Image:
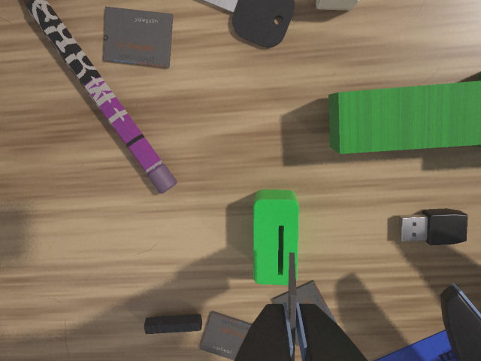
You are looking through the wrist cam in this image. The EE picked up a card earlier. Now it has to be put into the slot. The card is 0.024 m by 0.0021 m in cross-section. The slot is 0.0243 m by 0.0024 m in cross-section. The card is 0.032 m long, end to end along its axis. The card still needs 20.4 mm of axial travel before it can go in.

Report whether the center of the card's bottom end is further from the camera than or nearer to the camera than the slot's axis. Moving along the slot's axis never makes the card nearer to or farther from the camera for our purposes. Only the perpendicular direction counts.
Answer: further
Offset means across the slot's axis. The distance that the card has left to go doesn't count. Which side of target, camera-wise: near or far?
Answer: Far.
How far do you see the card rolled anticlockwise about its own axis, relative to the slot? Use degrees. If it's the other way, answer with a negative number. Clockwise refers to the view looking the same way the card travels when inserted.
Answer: -0.3
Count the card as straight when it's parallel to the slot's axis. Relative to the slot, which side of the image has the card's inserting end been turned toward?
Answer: Right
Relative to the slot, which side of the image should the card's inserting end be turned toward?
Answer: Left
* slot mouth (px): [280, 250]
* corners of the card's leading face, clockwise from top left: [289, 252], [294, 252], [292, 306], [287, 306]
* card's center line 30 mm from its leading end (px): [292, 325]
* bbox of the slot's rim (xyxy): [277, 225, 284, 275]
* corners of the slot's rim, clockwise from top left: [278, 225], [284, 225], [283, 275], [277, 275]
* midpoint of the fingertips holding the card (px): [290, 309]
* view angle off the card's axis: 28.5°
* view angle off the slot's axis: 23.0°
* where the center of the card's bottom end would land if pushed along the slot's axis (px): [288, 258]
